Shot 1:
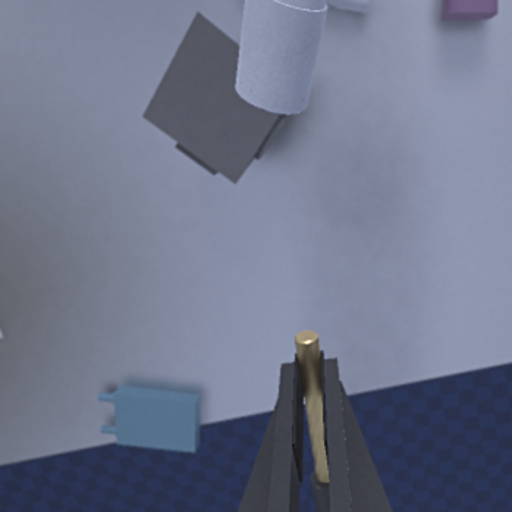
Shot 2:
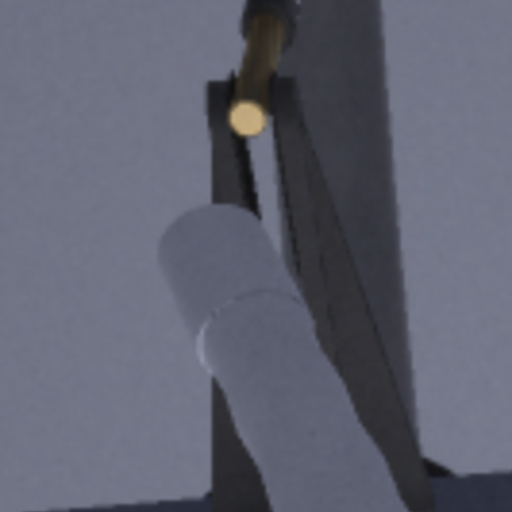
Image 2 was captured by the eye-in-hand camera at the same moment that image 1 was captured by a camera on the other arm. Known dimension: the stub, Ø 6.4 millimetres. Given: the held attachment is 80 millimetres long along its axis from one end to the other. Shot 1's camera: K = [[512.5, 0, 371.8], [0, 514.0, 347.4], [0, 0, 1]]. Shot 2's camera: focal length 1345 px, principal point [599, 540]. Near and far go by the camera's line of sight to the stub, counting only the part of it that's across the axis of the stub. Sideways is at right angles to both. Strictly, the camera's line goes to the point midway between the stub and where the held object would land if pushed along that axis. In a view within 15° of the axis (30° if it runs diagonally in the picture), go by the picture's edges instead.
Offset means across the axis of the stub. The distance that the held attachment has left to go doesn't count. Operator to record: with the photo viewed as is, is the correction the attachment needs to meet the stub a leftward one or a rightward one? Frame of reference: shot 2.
Rightward

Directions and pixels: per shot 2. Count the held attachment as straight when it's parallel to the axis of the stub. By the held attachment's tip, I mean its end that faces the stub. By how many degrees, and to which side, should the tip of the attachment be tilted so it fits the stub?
23° to the right

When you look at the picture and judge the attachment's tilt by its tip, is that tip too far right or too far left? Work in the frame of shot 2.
The tip is too far left.

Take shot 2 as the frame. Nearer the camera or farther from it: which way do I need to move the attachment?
Farther from it.

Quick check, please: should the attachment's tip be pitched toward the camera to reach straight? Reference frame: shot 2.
No

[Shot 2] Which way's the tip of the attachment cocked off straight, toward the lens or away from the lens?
Toward

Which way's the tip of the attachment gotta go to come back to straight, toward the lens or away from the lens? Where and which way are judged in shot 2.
Away
